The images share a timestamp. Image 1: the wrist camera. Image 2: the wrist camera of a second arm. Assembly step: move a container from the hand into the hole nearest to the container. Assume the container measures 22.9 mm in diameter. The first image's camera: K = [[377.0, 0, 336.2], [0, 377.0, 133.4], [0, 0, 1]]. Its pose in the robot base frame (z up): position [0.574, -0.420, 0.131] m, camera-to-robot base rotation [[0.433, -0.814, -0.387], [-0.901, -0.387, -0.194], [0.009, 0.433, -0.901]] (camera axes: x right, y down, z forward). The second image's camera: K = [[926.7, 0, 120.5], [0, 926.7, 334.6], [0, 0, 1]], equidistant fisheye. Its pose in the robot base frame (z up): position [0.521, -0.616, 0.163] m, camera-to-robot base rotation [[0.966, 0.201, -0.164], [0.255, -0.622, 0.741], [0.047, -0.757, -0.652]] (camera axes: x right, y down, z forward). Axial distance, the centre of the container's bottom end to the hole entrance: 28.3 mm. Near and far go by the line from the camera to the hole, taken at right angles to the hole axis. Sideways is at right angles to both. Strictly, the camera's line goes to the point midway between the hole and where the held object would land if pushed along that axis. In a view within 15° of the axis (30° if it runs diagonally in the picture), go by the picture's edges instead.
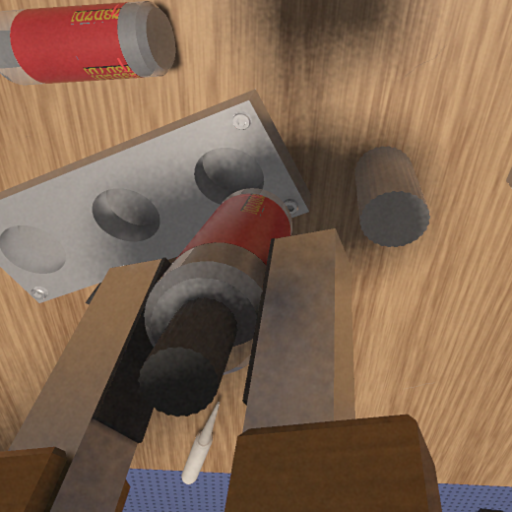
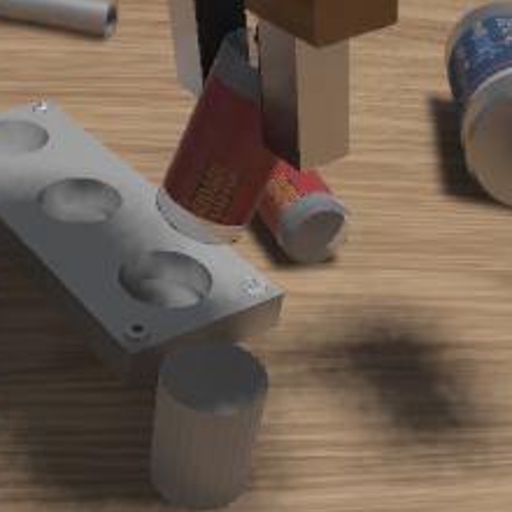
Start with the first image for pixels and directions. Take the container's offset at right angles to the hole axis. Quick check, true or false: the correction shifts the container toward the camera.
False
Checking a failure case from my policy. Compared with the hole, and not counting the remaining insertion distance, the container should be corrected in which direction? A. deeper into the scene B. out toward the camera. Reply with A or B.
A
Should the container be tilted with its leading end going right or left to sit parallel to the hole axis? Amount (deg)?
Left, 5°
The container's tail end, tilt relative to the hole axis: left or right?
Left
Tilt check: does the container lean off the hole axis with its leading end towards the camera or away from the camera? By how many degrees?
Away, 16°
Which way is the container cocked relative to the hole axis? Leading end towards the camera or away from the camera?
Away
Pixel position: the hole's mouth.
[229, 178]
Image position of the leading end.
[255, 222]
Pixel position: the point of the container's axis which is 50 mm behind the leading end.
[200, 337]
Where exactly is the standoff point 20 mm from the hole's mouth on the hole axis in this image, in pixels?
[213, 211]
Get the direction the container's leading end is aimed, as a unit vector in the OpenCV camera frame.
[-0.03, -0.15, 0.99]
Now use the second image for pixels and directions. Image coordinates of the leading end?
[196, 221]
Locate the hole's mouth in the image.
[165, 278]
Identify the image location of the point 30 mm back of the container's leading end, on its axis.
[246, 115]
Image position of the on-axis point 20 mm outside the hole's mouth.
[171, 216]
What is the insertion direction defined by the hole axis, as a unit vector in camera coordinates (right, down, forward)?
[-0.05, 0.76, 0.65]
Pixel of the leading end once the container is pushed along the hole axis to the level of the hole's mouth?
[186, 312]
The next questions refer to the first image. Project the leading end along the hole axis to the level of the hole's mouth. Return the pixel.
[269, 173]
